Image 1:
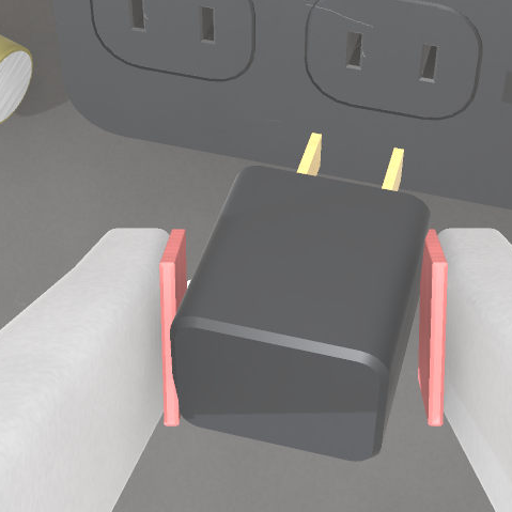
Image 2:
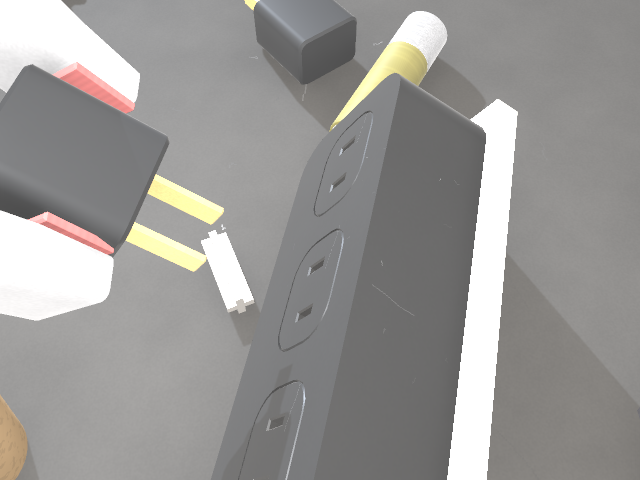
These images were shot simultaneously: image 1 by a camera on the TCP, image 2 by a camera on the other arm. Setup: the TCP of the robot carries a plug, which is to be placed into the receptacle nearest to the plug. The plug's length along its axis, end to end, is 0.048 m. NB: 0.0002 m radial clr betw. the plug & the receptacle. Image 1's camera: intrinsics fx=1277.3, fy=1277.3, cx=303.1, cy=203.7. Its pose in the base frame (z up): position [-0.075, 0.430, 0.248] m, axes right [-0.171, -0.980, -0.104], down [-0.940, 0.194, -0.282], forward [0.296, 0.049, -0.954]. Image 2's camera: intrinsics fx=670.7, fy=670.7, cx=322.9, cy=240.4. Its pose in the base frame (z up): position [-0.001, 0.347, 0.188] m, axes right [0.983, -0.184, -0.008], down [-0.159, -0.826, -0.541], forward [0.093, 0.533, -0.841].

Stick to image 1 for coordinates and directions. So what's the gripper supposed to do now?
It's lined up and straight, so slide it straight in.
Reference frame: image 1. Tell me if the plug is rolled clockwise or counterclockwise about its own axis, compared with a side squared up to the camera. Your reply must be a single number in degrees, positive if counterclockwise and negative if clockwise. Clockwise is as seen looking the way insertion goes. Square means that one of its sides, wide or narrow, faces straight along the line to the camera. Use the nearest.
+11
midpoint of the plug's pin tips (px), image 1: (357, 155)
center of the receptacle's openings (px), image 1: (391, 57)
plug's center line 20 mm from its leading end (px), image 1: (327, 244)
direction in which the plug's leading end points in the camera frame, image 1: [0.24, -0.65, 0.72]
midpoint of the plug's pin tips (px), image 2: (210, 240)
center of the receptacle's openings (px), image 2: (310, 289)
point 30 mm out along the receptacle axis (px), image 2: (194, 233)
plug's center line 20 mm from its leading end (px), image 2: (125, 199)
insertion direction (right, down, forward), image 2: [0.84, 0.43, 0.33]
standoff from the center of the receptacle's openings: 26 mm
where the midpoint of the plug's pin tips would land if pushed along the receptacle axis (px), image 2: (310, 288)
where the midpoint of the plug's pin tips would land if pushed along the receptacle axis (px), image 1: (390, 56)
